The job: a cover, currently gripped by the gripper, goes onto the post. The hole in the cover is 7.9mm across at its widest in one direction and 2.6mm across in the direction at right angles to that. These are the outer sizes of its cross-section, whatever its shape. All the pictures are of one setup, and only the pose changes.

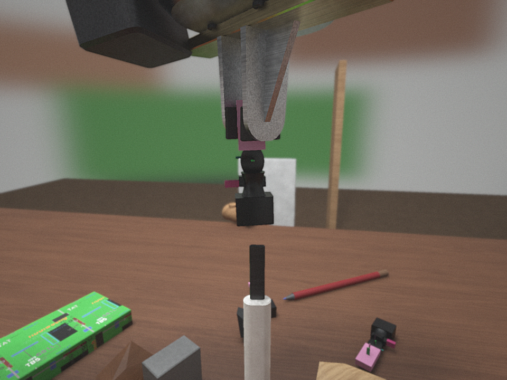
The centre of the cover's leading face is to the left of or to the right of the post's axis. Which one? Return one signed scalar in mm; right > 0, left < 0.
-1
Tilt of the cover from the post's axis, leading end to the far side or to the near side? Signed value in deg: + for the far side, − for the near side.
-2
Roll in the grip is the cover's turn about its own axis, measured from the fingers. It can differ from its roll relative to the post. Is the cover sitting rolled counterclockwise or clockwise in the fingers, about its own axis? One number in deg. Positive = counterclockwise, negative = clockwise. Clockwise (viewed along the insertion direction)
-32
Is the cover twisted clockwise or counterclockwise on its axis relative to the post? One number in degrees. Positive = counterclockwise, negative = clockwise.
6
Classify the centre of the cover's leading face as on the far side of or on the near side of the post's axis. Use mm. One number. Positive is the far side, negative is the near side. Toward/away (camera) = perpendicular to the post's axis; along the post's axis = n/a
2
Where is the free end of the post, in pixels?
(257, 244)

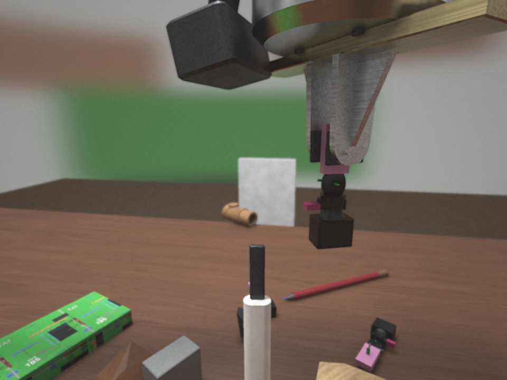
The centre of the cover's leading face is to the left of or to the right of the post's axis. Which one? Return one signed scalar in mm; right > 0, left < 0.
35
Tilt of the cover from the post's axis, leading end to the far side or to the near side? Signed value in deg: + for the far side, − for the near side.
0
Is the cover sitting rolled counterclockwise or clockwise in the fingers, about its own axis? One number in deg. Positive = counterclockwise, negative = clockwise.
-18
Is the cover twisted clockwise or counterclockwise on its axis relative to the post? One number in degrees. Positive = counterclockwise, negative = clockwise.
12
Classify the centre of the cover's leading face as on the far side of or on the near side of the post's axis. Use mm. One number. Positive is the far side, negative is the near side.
5
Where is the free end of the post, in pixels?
(257, 244)

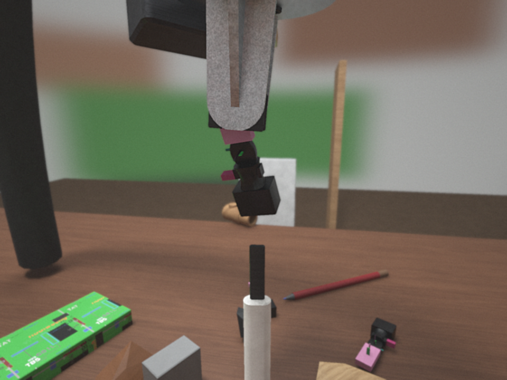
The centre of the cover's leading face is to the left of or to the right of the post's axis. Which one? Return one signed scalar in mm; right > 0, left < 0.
2
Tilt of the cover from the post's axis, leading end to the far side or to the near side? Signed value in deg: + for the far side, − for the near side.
16
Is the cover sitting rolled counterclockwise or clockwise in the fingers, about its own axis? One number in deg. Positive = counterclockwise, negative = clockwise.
-14
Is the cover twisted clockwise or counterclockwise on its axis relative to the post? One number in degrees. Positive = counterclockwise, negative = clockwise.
-16
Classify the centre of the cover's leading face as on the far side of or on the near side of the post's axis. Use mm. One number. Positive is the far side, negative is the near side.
0
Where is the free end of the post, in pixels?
(257, 244)

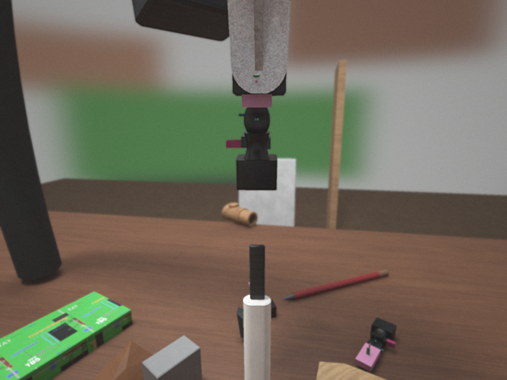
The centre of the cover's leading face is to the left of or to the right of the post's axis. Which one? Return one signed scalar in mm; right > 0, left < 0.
0
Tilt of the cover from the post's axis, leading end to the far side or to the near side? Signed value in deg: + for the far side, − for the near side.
6
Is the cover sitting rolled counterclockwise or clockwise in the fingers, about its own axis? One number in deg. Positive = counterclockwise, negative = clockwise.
0
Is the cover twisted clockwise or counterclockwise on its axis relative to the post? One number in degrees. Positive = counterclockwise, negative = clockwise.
0
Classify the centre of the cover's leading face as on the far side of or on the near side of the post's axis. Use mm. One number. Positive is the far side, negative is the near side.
-2
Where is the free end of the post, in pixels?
(257, 244)

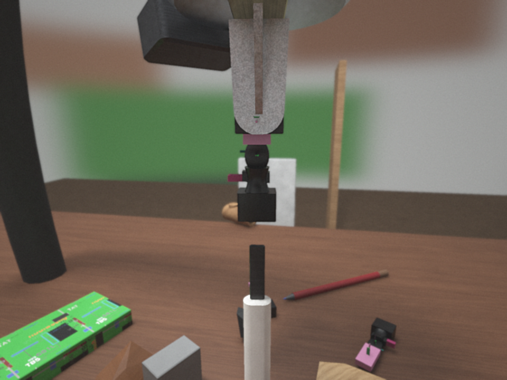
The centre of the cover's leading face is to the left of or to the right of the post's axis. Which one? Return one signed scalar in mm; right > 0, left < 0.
0
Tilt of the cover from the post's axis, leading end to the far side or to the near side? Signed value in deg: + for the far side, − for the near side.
0
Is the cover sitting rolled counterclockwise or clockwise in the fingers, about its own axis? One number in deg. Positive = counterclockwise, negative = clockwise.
0
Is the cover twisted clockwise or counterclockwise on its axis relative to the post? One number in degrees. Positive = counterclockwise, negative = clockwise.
0
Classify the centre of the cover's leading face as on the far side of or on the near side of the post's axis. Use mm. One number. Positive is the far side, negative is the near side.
0
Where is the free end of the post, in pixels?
(257, 244)

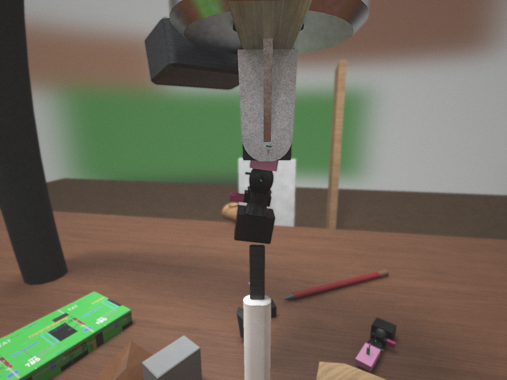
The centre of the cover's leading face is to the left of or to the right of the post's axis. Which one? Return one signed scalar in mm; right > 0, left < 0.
-2
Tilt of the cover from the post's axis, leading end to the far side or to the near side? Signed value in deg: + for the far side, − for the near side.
5
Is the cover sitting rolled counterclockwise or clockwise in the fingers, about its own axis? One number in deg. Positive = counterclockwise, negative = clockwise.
5
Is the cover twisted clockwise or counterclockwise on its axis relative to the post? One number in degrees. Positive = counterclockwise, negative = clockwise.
5
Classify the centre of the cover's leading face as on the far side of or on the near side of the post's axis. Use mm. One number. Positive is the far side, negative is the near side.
2
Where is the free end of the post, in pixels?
(257, 244)

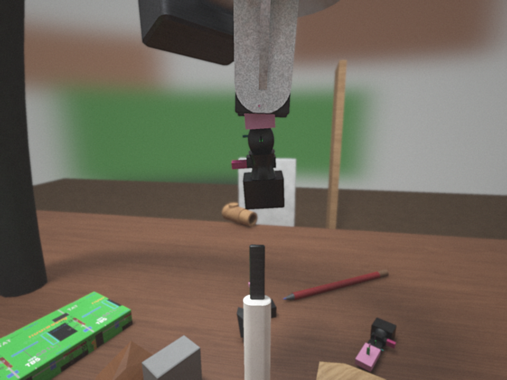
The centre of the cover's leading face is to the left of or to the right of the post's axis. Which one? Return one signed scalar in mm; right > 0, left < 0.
3
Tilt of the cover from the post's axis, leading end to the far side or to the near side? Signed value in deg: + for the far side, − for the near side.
9
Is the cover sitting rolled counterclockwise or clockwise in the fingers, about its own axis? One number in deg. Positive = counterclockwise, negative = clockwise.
1
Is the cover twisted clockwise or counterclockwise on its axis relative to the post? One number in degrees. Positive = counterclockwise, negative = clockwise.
1
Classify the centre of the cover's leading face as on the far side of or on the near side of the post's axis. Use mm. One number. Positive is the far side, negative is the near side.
-2
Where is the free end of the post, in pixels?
(257, 244)

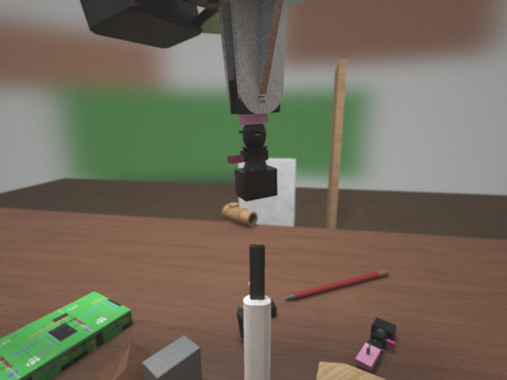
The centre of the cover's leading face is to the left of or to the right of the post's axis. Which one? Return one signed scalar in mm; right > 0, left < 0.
0
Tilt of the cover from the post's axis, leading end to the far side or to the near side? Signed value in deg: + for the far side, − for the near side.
4
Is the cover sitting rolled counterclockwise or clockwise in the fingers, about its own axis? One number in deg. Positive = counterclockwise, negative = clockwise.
0
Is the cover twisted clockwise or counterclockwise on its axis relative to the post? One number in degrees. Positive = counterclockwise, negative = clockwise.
29
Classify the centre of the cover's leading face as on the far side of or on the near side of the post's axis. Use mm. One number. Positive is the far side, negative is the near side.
9
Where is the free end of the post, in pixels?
(257, 244)
